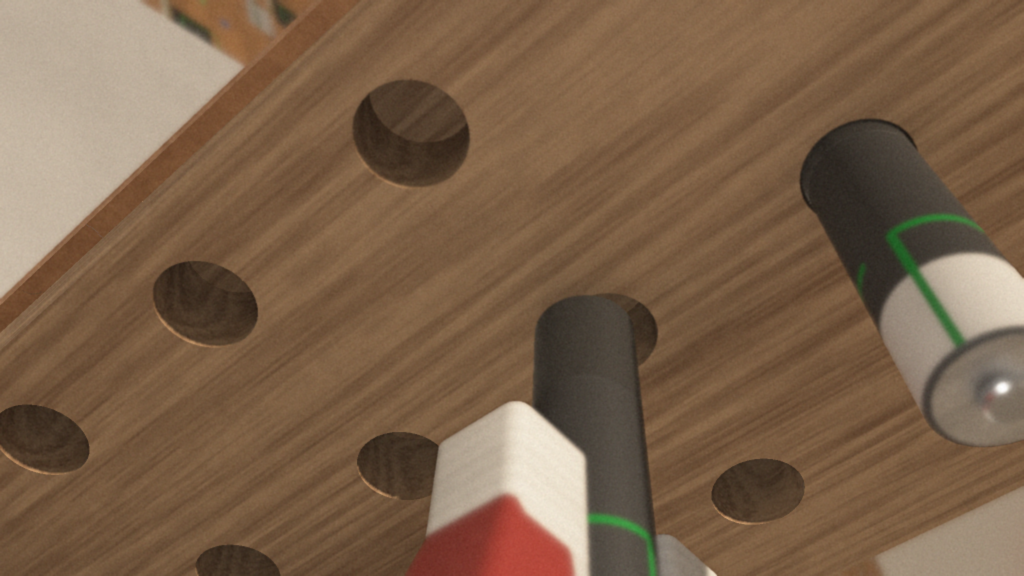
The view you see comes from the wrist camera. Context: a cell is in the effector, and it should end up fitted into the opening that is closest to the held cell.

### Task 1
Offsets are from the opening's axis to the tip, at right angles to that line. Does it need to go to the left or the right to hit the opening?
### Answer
right

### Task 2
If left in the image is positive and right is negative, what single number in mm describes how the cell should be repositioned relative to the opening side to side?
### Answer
-2.3 mm

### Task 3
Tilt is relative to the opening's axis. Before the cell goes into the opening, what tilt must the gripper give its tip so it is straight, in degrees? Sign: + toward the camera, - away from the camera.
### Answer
-3°

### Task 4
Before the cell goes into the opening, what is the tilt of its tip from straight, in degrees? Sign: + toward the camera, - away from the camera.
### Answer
+3°

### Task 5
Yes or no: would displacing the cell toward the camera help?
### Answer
No

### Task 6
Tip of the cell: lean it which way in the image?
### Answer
Left

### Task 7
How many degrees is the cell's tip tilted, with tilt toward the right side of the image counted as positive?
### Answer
2°
